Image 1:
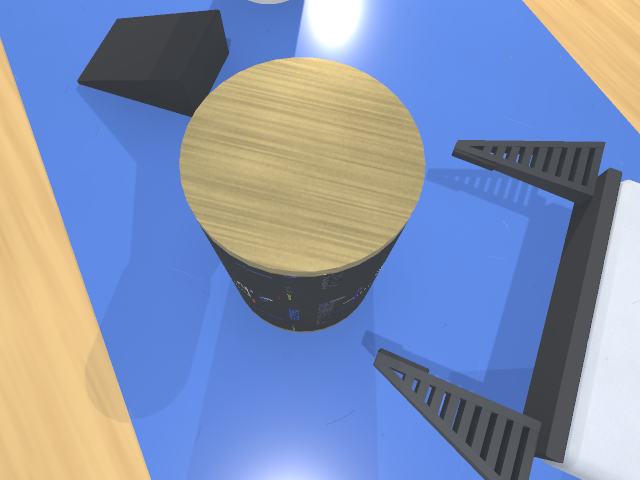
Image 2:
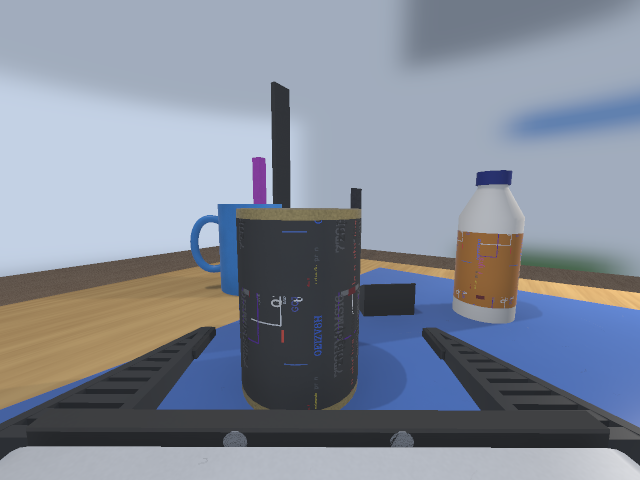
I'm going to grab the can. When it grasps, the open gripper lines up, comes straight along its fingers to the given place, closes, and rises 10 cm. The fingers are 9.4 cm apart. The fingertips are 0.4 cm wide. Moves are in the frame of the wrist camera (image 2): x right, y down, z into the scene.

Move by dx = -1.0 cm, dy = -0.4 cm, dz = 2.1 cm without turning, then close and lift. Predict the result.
A finger catches its edge, and pushes it aside.

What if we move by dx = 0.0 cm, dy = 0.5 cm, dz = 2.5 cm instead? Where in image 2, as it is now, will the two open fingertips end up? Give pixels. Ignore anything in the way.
(233, 324) and (404, 325)

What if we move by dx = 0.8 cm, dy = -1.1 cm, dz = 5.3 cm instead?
(259, 286) and (403, 287)

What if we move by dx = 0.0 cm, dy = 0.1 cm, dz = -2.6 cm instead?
(188, 357) and (448, 357)

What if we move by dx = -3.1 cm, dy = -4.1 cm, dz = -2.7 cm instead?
(101, 241) and (363, 242)

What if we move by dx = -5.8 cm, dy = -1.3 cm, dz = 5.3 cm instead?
(158, 283) and (302, 283)

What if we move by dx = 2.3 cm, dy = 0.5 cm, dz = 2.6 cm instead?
(276, 323) and (446, 324)

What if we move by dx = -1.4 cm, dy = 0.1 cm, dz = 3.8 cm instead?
(217, 311) and (374, 312)
